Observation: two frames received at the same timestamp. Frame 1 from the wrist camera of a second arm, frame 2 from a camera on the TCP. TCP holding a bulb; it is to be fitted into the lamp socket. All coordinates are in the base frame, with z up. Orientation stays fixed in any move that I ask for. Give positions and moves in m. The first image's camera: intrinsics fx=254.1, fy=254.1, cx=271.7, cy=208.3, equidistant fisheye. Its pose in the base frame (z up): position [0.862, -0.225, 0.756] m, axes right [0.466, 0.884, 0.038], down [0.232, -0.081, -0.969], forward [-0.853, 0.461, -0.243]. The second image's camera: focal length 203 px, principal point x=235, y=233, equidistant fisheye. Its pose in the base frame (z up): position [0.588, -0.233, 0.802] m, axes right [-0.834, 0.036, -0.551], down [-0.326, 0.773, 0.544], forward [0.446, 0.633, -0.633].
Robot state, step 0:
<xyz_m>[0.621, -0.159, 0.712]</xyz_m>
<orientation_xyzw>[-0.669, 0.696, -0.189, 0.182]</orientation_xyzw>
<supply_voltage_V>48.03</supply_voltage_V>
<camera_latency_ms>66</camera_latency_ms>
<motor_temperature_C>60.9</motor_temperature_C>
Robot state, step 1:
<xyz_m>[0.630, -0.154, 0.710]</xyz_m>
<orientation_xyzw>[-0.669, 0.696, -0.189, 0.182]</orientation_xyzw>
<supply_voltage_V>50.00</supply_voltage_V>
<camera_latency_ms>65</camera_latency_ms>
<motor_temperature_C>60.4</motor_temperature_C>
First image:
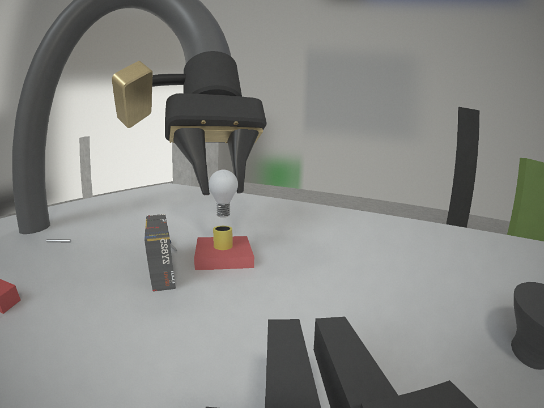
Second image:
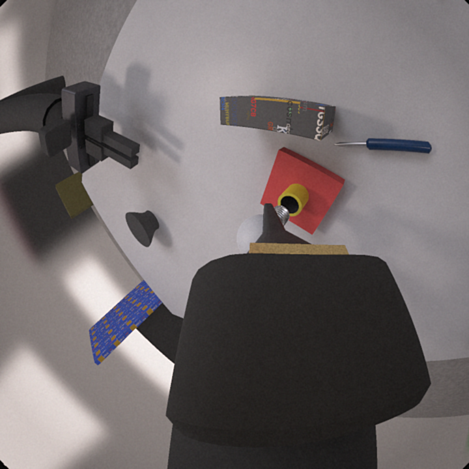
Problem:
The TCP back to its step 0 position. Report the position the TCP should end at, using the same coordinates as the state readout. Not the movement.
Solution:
[0.621, -0.159, 0.712]
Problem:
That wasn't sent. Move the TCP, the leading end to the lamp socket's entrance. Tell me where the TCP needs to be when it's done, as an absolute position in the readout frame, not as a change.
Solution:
[0.629, -0.155, 0.696]
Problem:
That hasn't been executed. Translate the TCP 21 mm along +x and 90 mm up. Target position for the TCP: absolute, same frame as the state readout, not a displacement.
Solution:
[0.651, -0.154, 0.800]
